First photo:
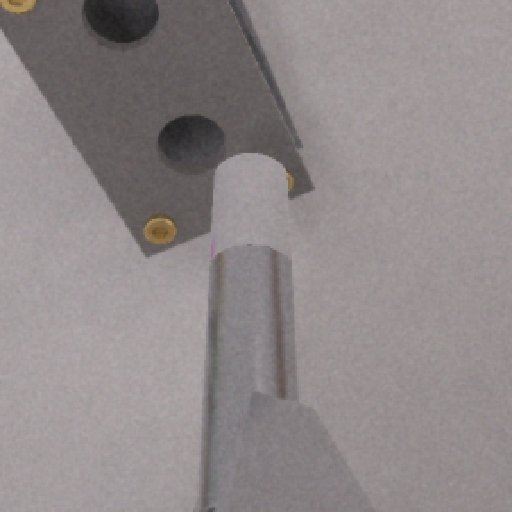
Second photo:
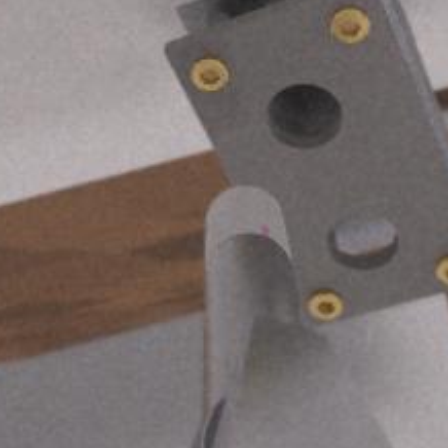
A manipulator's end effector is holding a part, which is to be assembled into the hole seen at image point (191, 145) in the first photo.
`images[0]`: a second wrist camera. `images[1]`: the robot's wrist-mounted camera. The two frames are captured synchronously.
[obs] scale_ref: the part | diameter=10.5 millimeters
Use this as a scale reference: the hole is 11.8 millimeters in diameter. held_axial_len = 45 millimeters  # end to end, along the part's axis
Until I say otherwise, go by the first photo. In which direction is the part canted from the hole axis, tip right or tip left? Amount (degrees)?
Right, 6.8°

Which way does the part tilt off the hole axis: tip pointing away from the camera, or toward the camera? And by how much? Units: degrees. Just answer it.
Toward, 16.0°

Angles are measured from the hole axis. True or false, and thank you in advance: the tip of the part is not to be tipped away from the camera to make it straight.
False

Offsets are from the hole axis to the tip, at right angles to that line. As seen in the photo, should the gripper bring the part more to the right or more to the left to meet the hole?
It should bring it more to the left.

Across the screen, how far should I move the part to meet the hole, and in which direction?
8.6 mm to the left

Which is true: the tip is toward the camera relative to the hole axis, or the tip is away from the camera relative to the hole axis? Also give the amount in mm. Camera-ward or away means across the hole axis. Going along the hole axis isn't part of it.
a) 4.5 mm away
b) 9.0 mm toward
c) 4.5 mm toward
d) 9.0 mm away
c
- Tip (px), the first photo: (250, 176)
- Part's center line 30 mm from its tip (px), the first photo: (250, 381)
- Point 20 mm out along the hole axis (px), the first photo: (195, 215)
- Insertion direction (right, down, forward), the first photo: [-0.08, -0.42, 0.90]
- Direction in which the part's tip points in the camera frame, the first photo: [0.02, -0.66, 0.75]
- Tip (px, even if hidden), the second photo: (244, 221)
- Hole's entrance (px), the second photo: (304, 116)
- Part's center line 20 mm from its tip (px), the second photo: (251, 296)
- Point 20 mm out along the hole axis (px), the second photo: (305, 201)
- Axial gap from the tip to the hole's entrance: 18.4 mm
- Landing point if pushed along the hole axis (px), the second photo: (251, 143)
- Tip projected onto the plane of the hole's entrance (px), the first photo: (239, 116)

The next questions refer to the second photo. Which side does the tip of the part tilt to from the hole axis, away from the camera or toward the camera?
Away

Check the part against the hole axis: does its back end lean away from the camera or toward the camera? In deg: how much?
Toward, 16.5°
